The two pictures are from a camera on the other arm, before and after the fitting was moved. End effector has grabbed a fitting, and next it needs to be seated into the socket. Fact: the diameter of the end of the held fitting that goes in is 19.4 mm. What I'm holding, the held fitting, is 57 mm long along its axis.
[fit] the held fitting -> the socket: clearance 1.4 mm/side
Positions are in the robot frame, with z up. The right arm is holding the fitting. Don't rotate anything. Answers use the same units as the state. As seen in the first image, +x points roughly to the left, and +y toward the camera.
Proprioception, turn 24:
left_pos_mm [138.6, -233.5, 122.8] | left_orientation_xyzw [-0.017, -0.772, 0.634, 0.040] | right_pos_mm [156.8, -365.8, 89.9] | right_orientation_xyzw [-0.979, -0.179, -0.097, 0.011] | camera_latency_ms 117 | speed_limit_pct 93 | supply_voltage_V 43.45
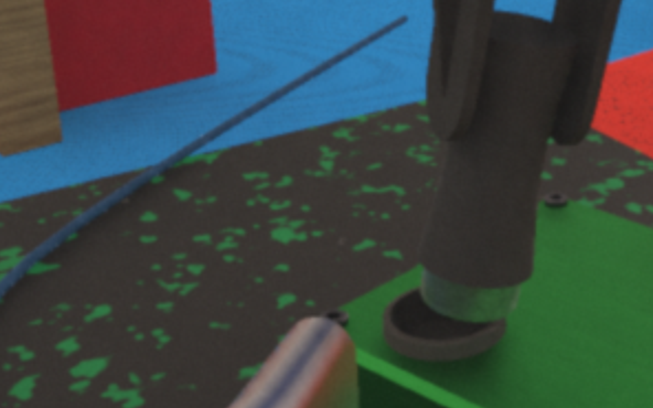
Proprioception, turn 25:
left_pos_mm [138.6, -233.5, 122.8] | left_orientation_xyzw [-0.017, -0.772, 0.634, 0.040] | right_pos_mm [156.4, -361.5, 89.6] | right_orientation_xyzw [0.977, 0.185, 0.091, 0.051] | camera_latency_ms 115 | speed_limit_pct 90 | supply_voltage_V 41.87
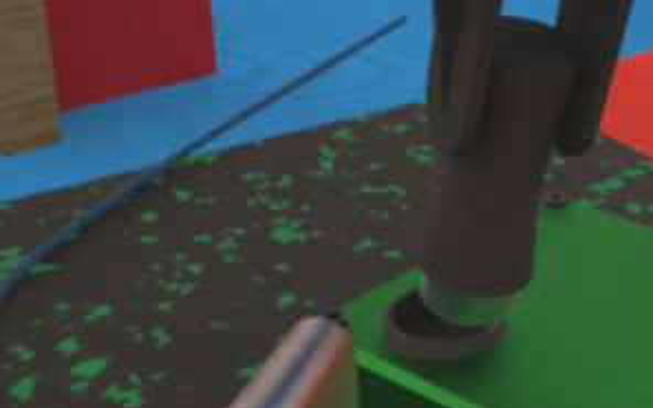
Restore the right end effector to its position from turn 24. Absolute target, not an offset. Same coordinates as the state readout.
[156.8, -365.8, 89.9]
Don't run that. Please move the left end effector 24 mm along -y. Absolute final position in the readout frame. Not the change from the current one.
[138.6, -257.5, 122.8]
